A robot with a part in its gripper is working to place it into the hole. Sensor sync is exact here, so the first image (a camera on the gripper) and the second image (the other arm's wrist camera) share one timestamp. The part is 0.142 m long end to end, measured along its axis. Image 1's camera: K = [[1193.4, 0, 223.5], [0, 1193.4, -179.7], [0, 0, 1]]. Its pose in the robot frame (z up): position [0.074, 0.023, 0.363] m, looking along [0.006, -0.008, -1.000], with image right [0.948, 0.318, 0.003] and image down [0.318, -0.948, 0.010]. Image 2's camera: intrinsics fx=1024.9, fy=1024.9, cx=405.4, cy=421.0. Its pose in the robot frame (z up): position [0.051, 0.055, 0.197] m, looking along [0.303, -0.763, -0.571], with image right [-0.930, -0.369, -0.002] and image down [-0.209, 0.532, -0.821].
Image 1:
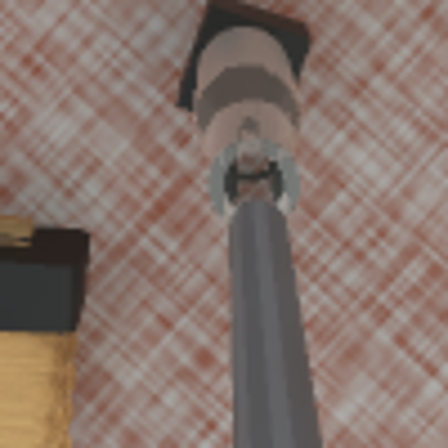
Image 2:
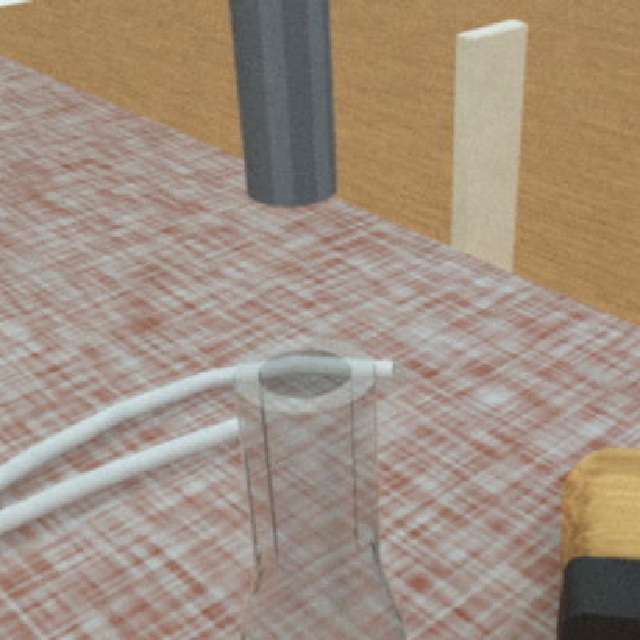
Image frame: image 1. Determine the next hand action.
It's lined up and straight, so slide it straight in.
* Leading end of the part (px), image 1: (258, 228)
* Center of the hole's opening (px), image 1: (254, 184)
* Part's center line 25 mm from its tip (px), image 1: (263, 284)
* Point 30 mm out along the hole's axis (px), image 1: (259, 238)
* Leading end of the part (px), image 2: (292, 189)
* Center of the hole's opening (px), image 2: (304, 372)
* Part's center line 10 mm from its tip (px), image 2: (286, 103)
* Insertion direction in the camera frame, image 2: [0.00, 0.82, 0.57]
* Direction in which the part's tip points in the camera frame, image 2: [0.00, 0.82, 0.57]
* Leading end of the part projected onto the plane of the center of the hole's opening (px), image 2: (304, 372)
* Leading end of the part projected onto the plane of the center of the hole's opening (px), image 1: (254, 184)
